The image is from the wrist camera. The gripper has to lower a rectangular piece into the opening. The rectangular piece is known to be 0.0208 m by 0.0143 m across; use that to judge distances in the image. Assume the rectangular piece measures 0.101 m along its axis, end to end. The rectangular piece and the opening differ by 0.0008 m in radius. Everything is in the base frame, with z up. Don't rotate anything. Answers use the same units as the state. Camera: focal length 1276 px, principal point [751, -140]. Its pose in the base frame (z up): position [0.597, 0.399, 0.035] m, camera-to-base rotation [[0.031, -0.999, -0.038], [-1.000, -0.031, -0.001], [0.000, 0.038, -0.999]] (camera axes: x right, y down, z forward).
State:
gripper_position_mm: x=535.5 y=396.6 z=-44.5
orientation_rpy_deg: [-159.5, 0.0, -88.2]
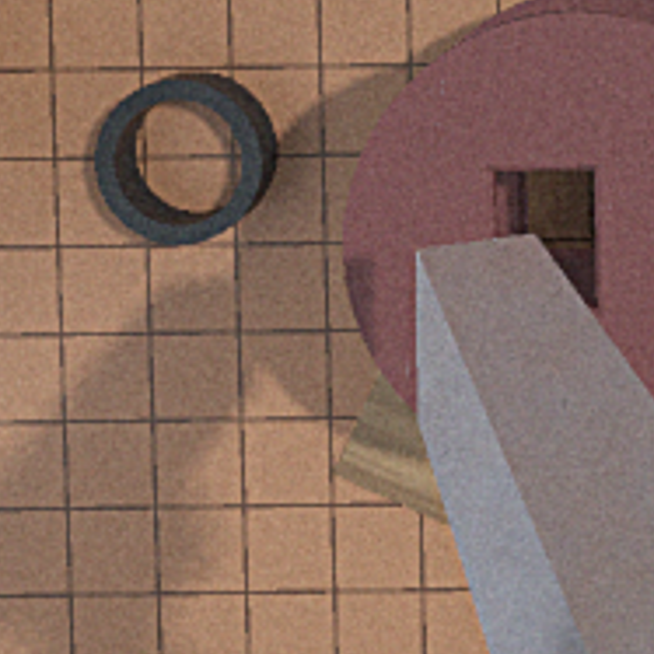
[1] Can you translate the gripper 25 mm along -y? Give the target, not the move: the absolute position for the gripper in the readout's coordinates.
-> x=535.5 y=371.6 z=-44.5
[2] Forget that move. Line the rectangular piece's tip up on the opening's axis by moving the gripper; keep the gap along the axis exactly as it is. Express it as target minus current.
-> x=-5.4 y=-0.9 z=0.0
